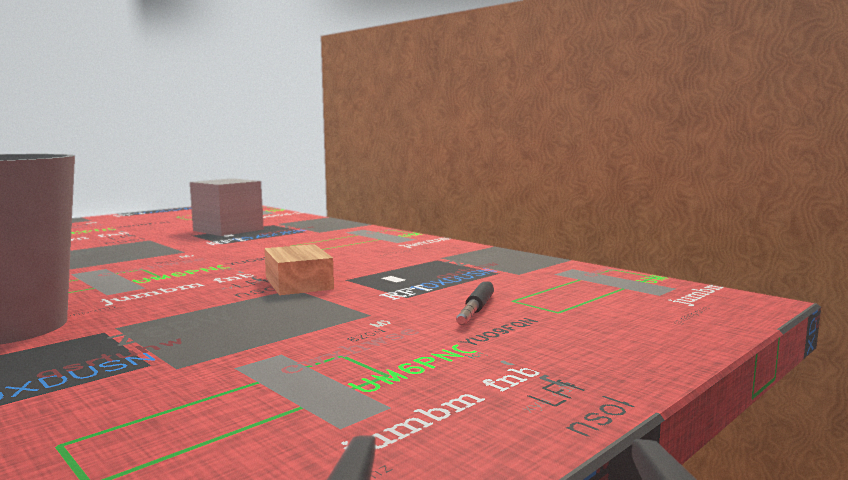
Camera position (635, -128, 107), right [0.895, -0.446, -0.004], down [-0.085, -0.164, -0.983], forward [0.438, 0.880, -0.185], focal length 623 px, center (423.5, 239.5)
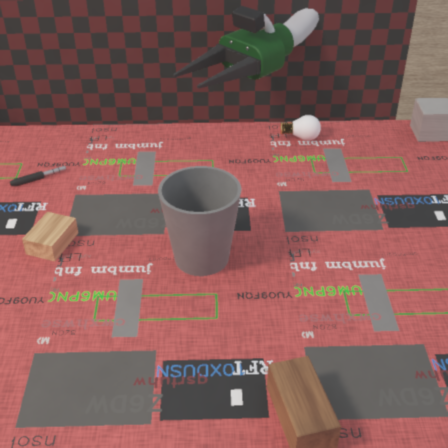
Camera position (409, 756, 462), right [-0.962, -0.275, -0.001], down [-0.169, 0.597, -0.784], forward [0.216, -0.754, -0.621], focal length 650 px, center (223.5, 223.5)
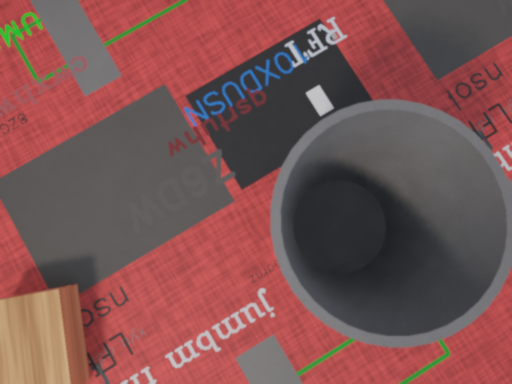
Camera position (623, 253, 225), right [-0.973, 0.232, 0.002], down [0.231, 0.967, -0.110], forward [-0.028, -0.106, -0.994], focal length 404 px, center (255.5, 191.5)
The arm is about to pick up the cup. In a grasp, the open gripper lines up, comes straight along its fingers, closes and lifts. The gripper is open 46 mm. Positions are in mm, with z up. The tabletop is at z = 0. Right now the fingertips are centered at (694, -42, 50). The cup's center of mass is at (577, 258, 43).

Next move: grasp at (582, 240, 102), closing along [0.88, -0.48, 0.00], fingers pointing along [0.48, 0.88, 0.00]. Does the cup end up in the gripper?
No
